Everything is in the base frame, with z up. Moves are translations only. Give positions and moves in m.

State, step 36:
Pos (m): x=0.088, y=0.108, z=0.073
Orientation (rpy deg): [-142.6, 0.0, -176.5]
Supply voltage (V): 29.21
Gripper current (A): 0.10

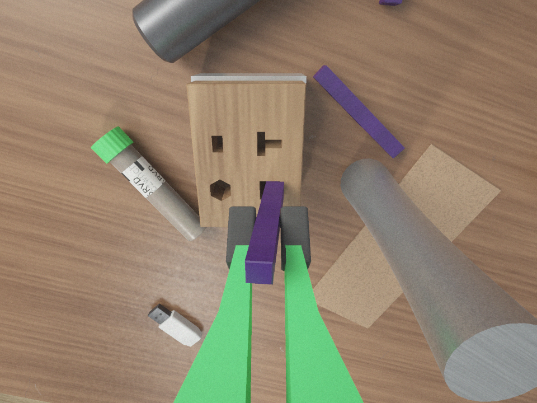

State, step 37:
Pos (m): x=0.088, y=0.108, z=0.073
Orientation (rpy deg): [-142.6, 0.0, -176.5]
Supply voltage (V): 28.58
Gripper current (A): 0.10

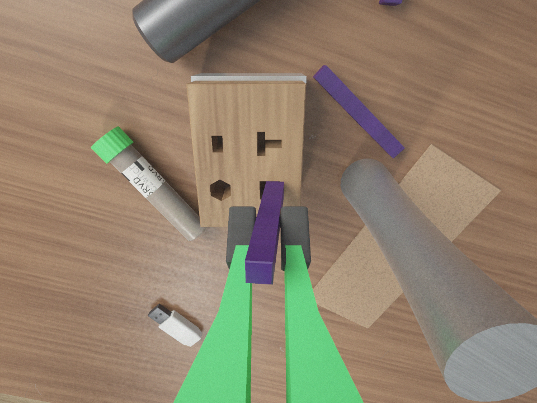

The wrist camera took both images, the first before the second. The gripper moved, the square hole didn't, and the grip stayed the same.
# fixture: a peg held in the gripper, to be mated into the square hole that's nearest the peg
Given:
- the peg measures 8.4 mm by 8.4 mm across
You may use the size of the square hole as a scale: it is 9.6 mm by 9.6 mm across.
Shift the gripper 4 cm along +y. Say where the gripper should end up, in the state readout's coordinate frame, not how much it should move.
x=0.088, y=0.148, z=0.073
